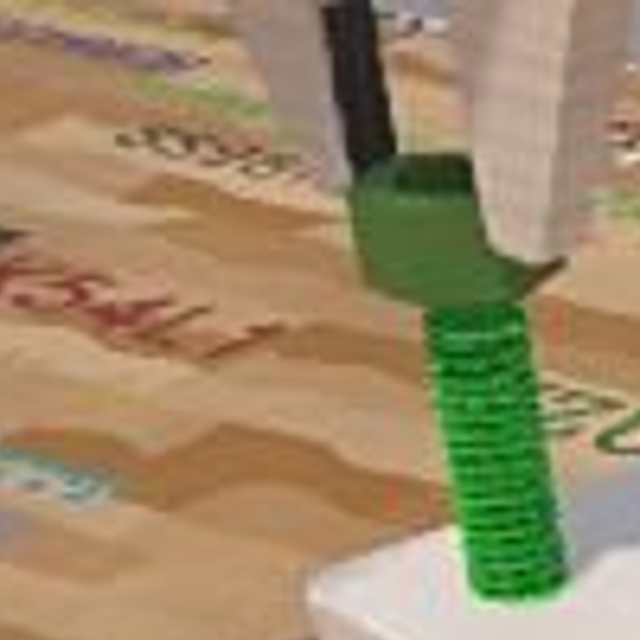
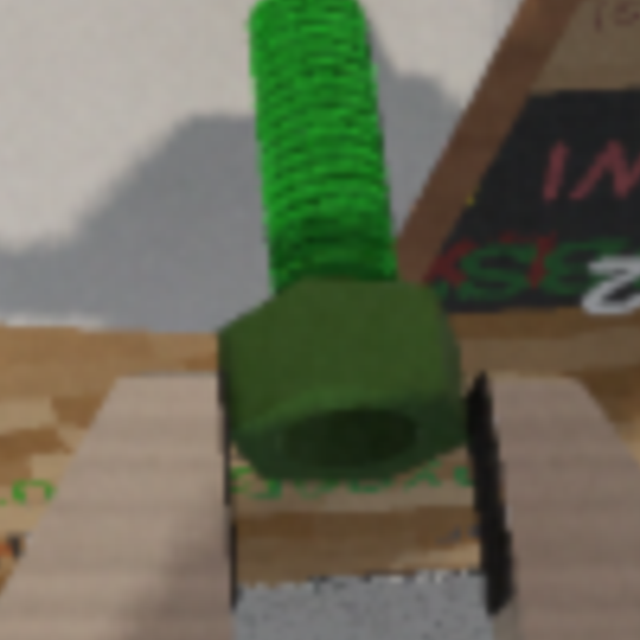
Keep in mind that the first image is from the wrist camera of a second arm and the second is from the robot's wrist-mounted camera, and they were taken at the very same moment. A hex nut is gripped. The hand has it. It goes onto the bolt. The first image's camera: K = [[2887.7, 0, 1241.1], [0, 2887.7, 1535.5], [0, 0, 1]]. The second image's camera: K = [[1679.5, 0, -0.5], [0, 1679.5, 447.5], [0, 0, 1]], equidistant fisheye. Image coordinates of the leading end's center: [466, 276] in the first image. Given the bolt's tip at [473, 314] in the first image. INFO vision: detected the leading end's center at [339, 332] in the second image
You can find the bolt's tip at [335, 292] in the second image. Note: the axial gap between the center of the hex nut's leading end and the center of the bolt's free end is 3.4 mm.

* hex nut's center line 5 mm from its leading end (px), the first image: [456, 219]
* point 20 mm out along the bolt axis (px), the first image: [432, 80]
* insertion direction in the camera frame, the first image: [0.00, 0.74, 0.67]
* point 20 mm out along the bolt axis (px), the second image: [358, 546]
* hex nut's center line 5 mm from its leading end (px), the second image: [345, 394]
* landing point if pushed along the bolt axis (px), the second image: [335, 291]
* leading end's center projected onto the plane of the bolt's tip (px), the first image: [473, 315]
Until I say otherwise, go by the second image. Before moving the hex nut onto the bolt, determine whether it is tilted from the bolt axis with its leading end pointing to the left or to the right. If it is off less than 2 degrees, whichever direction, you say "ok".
ok
